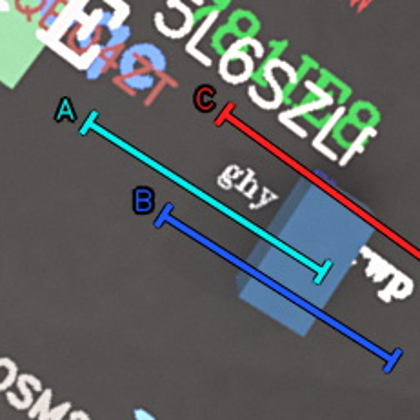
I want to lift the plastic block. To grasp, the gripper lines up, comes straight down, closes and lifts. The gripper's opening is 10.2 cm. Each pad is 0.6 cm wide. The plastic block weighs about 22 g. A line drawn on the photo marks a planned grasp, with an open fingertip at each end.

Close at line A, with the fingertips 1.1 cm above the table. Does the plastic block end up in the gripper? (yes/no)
no
